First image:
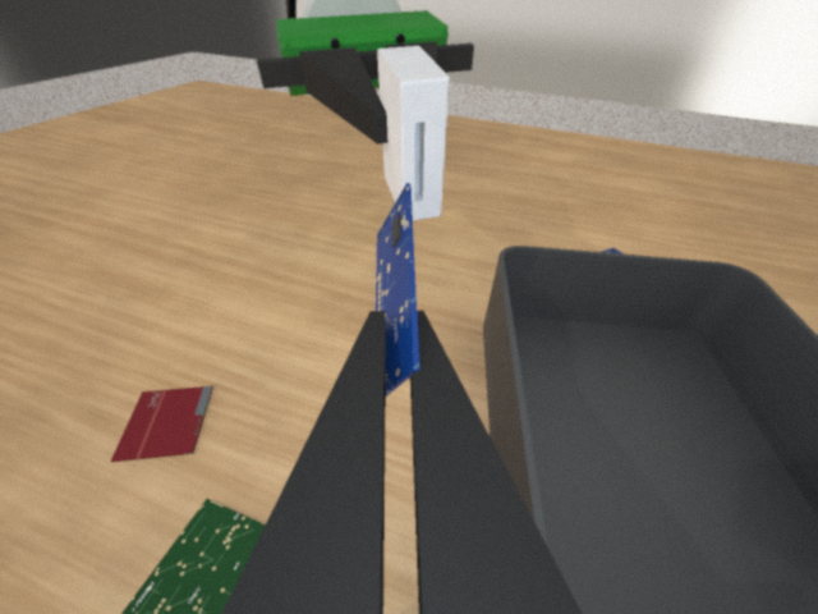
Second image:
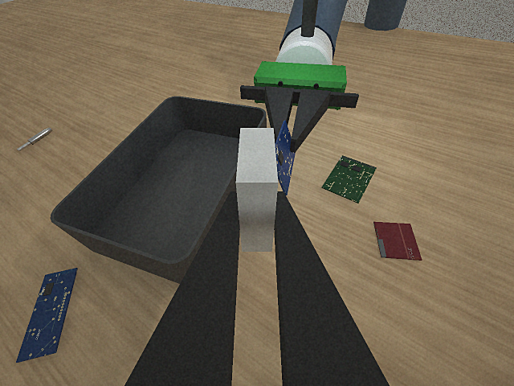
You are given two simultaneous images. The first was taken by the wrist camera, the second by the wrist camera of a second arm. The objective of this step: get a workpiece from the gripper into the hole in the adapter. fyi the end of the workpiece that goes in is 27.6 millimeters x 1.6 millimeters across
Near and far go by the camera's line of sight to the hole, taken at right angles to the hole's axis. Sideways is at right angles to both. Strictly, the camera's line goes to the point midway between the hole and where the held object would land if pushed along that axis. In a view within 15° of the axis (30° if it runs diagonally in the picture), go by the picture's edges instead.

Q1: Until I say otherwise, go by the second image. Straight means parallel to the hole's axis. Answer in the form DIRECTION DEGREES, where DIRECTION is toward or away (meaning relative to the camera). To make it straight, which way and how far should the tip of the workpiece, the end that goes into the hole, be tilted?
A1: away 12.1
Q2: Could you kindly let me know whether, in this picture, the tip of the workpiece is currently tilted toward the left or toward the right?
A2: The tip is tilted toward the left.
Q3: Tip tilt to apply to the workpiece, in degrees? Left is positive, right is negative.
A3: -11.3°
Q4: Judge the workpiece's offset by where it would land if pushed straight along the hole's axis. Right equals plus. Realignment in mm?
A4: -11 mm
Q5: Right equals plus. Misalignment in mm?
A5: 11 mm
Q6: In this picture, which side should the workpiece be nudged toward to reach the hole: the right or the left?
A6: It should be nudged toward the left.
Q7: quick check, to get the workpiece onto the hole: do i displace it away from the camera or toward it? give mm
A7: toward the camera, 14 mm
